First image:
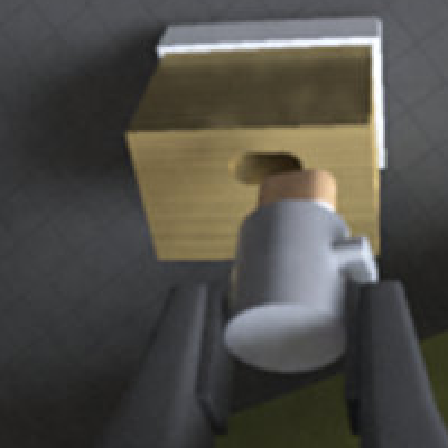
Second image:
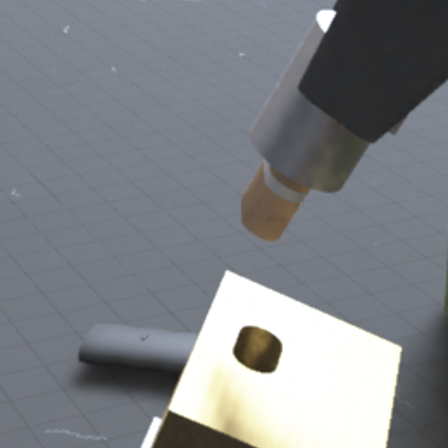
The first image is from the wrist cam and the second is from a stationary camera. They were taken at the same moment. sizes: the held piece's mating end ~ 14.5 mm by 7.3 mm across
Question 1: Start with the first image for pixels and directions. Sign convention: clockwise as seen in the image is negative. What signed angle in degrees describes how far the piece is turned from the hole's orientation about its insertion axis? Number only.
11
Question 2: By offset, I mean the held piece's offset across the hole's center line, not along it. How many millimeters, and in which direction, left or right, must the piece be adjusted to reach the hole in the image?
6.4 mm, left
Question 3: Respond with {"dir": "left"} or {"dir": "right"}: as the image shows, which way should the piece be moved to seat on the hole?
{"dir": "left"}
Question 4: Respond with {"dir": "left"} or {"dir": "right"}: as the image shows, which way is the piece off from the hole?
{"dir": "right"}
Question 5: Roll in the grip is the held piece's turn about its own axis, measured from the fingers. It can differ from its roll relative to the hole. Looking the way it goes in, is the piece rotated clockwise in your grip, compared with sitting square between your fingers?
No
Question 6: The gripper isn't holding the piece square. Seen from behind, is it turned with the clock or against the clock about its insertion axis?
It's turned against the clock.
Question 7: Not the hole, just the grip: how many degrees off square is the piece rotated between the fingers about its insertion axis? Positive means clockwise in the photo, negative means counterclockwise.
-10°
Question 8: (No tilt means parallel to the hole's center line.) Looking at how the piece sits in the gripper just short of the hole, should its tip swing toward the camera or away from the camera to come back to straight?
Its tip should swing 7° away from the camera.
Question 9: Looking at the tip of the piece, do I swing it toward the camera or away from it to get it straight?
Away
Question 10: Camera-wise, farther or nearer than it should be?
Nearer
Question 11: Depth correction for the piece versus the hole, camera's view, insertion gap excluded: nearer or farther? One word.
farther
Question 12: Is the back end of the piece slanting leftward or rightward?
It slants rightward.
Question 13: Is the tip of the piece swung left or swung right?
It's swung left.
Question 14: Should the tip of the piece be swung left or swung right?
It should be swung right.
